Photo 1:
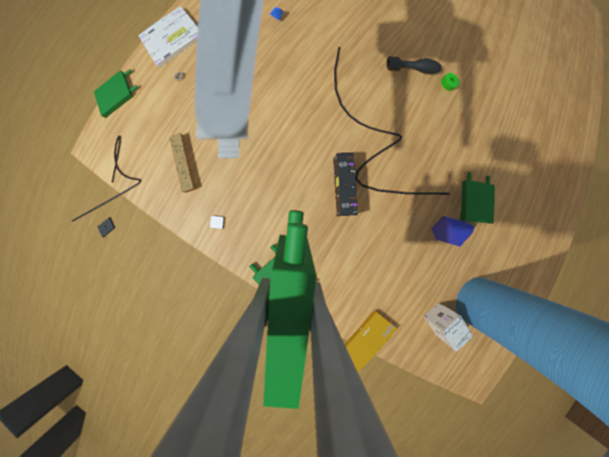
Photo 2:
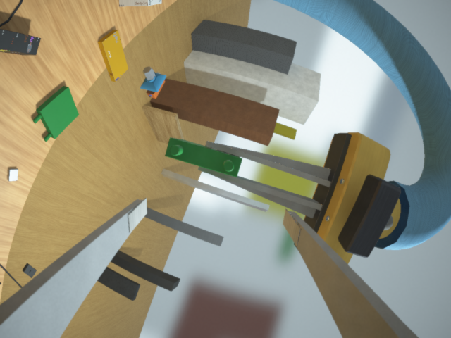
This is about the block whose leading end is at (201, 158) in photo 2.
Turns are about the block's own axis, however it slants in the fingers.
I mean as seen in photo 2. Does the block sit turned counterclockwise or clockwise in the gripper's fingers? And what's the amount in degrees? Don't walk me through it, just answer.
counterclockwise, 1 degree

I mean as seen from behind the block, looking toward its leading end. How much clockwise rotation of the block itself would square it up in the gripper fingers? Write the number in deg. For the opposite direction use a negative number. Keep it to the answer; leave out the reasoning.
-1
